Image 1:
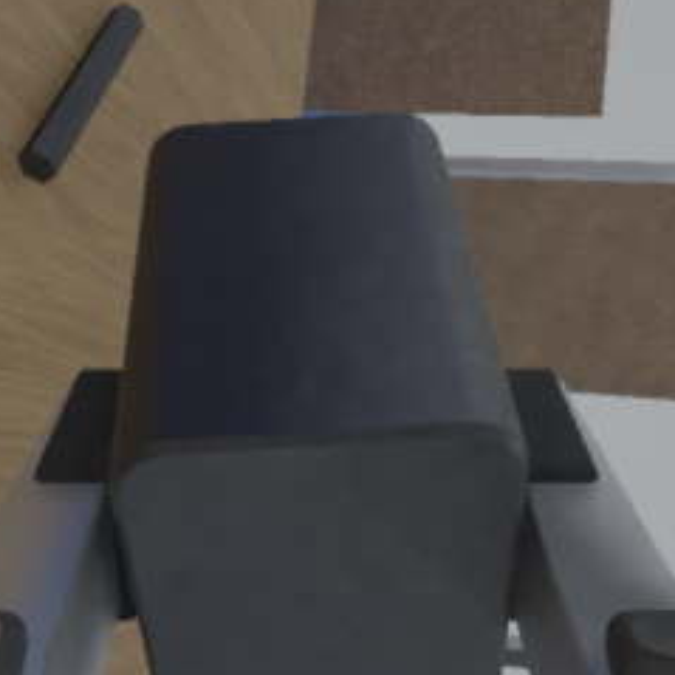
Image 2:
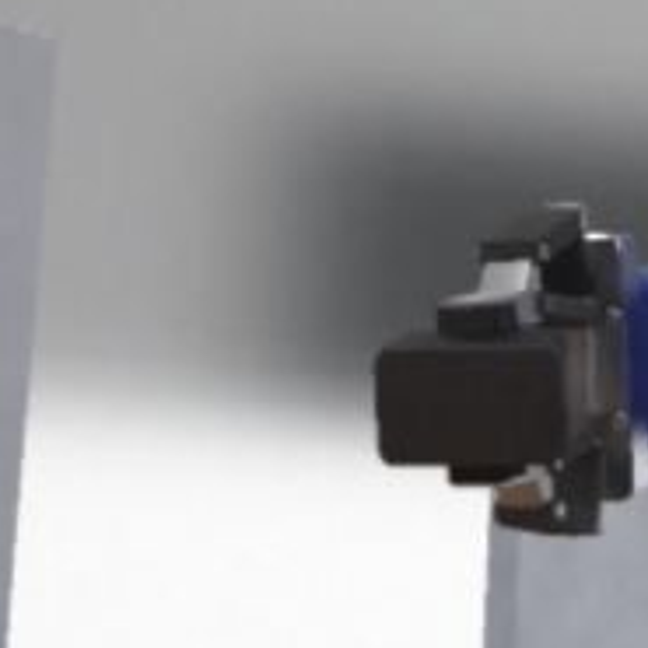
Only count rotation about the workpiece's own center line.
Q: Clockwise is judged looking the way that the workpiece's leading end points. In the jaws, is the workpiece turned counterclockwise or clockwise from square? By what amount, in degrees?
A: 2 degrees counterclockwise
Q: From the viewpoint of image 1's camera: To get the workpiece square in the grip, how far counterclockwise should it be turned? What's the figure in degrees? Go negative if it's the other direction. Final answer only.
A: -2
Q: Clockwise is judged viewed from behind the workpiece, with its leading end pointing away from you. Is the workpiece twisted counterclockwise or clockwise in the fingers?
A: counterclockwise
